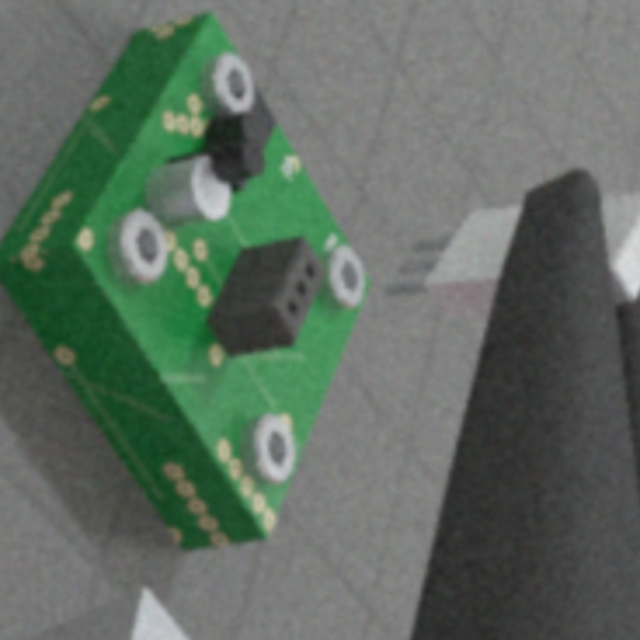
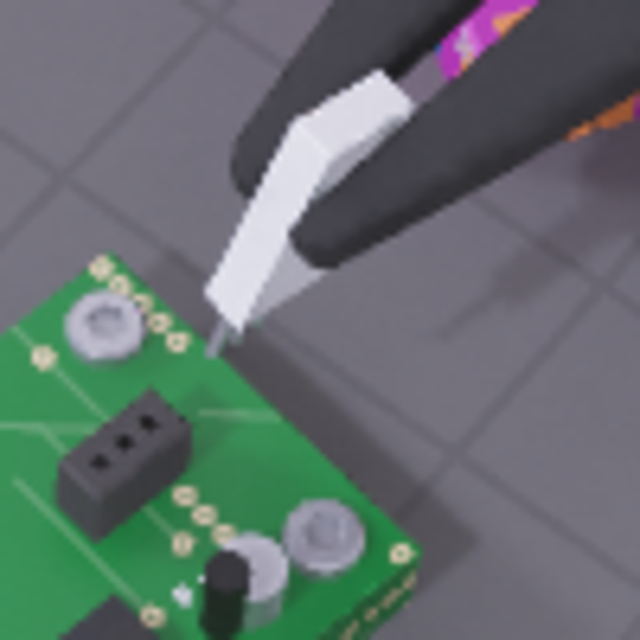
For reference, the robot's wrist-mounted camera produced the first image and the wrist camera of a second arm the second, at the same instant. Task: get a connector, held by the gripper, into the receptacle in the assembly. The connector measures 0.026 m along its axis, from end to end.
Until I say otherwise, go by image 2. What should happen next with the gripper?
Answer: Swing the connector's rear end 14° left and 7° toward the camera, pivoting on its tip. Shift the connector 7 mm left and 1 mm toward the camera. Then slide it straight in.

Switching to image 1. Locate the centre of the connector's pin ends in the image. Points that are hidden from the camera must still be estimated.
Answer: (400,267)

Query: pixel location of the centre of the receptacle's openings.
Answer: (302,289)

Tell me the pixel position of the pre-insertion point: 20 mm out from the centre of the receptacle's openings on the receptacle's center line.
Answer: (495,251)

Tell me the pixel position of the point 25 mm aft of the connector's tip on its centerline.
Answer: (634,247)

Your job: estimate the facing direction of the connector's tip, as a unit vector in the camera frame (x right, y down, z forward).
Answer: [-0.76, 0.18, 0.62]

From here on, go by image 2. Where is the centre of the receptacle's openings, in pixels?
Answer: (125,441)

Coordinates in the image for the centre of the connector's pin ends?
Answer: (234,339)

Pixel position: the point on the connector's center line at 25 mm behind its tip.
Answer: (350,123)

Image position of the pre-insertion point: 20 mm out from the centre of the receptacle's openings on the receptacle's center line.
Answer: (134,305)

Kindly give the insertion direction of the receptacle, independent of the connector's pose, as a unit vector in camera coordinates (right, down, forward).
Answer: [-0.03, 0.37, 0.93]

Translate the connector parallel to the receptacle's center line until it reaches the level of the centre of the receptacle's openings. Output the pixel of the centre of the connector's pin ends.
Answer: (223,436)

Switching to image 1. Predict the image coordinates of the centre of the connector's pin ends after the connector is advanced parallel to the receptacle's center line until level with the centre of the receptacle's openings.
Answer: (258,296)

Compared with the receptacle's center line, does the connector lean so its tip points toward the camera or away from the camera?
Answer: Away

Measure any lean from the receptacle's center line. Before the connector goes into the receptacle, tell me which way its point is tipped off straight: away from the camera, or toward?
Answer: Away

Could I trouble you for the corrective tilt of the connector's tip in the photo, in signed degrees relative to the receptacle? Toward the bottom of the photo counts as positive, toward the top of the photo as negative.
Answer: +4°

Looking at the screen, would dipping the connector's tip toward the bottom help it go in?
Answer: Yes
